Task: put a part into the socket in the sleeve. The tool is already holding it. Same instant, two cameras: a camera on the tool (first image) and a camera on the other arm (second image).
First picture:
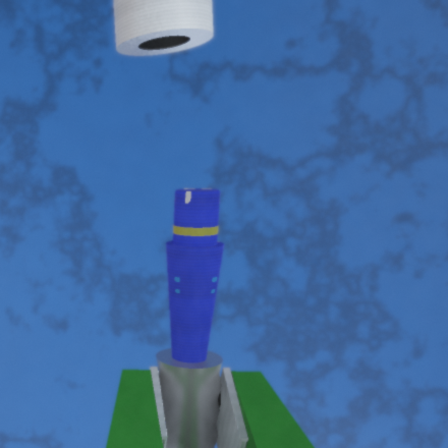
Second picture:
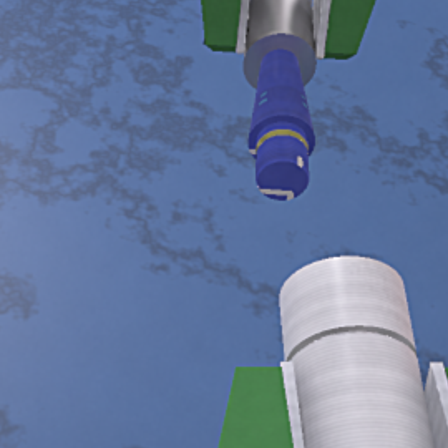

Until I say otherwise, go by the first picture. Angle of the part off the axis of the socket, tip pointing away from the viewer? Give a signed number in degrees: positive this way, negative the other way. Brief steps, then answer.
If it were straight, the part would be seen about 89° from end-on
It's seen about 95° from end-on
Its back end leans 95 - 89 = 6° away from the viewer, so its tip points toward the viewer
Final answer: -6

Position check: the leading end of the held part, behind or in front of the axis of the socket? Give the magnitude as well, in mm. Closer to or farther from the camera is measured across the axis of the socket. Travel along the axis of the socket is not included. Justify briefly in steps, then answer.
The first picture: tip at (197, 189), socket at (164, 43)
The second picture: tip at (282, 181), socket at (341, 295)
Let g be the gap along the axis, d the offset away from the first picture's camera, and s the offset to the right in the first picture
s ≈ 4.1 mm
In the first picture it looks 23.8 mm out along the axis: 0.97 g + 0.23 d = 23.8
In the second picture it looks 16.9 mm out along the axis: 0.79 g - 0.55 d + 0.25 s = 16.9
Solving: g = 23.4 mm, d = 4.8 mm
Final answer: Behind, 4.8 mm

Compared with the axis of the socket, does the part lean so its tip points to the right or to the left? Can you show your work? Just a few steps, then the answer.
Tip at (197, 189)
30 mm back along its center line: (188, 358)
If it were straight, that would be at (205, 363)
The difference has a component of 16.1 px to the left
At about 5.88 px/mm, that's 16.1 / 5.88 = 2.7 mm
Its back end leans asin(2.7 / 30) = 5° that way, so its tip points to the right
Final answer: Right
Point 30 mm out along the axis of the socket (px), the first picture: (173, 232)
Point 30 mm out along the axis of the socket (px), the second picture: (318, 128)
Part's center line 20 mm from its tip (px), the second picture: (280, 100)
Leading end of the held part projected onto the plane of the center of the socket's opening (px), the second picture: (296, 314)
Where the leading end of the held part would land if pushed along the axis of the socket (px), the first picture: (190, 46)

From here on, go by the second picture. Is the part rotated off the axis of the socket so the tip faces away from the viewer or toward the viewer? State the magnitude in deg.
Toward, 8 degrees

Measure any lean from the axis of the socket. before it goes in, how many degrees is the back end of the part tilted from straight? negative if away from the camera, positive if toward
-8°
